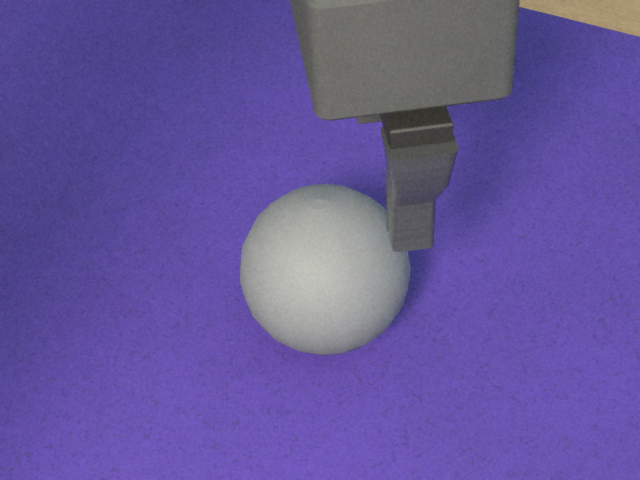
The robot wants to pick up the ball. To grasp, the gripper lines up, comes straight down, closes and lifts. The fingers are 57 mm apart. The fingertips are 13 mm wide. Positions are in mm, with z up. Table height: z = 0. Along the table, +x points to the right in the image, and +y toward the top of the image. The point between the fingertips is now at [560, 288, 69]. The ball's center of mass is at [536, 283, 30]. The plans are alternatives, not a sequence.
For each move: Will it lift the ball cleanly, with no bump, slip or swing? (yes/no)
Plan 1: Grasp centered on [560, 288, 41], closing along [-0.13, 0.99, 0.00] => no
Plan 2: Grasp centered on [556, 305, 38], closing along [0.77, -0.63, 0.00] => no
